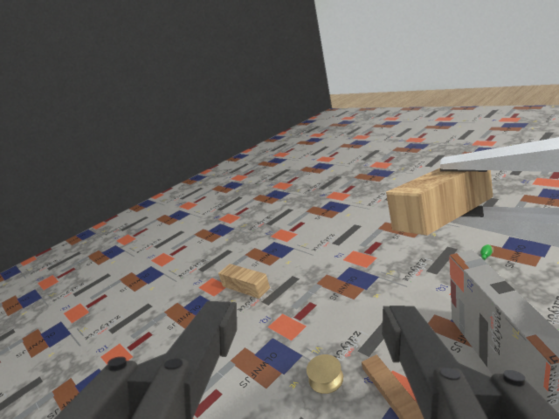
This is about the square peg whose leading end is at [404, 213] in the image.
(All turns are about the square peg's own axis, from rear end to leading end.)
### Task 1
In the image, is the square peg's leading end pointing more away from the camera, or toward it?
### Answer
toward

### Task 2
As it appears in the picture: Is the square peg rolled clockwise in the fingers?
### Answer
no

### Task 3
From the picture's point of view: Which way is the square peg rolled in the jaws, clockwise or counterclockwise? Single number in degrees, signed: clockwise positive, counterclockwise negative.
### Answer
-8
